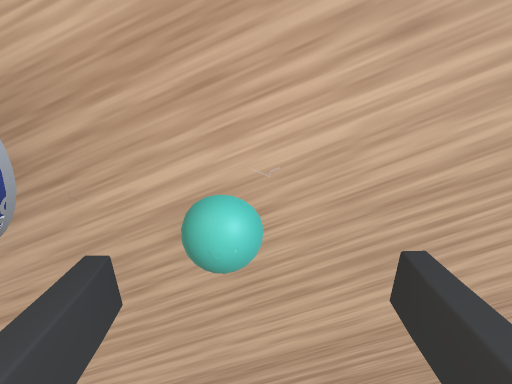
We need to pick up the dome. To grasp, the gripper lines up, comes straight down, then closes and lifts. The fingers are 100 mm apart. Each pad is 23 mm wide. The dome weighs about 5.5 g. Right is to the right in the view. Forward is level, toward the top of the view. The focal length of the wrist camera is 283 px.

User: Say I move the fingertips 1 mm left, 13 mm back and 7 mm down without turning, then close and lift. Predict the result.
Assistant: A finger catches its edge, and pushes it aside.

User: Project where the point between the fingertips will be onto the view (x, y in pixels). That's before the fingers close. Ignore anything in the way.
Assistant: (252, 294)

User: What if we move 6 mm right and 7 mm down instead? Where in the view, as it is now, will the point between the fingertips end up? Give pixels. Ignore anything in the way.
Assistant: (272, 266)

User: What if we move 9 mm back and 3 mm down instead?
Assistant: (256, 292)

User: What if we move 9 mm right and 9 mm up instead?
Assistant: (284, 298)

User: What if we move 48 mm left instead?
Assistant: (121, 280)
